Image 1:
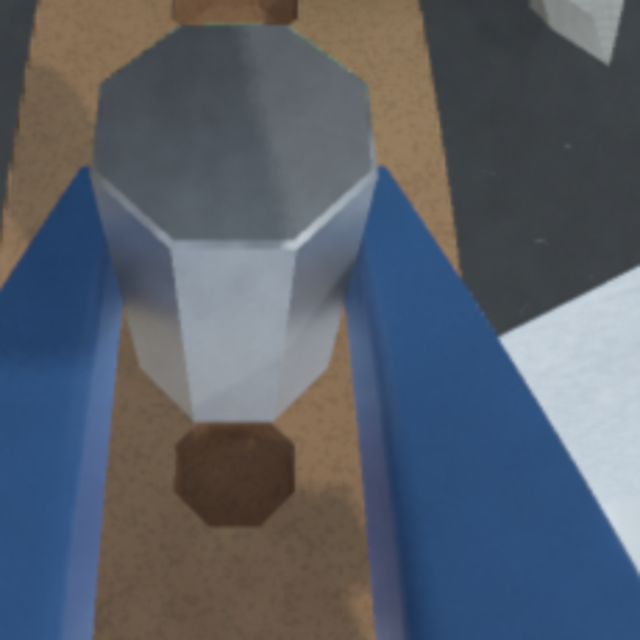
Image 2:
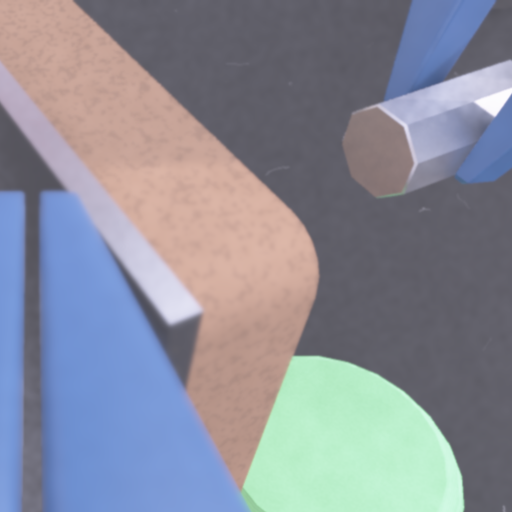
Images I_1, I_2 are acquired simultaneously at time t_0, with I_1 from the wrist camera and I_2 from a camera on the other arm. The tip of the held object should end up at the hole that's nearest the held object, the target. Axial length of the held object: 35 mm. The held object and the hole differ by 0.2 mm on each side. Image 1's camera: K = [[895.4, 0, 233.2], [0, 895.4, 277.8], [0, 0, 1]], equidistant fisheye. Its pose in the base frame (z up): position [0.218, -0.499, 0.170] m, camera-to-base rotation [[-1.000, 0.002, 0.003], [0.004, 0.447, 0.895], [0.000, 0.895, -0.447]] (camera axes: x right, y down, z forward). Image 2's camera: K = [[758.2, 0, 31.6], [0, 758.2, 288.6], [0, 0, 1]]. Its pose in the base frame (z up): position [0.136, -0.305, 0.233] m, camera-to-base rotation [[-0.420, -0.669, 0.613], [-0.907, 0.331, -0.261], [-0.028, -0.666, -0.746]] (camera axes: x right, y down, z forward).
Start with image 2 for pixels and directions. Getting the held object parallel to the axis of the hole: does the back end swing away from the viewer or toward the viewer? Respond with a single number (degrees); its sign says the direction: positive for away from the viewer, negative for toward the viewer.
0.1
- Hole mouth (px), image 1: (234, 468)
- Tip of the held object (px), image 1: (233, 334)
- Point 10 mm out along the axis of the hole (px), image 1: (234, 451)
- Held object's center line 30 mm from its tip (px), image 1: (233, 167)
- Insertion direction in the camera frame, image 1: [0.00, 0.45, 0.89]
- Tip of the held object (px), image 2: (376, 153)
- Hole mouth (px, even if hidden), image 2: (146, 235)
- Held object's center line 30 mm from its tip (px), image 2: (488, 113)
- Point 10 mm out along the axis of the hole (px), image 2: (193, 218)
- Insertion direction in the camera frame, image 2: [-0.91, 0.33, -0.26]
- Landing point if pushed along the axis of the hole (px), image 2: (146, 235)
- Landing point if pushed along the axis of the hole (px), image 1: (234, 467)
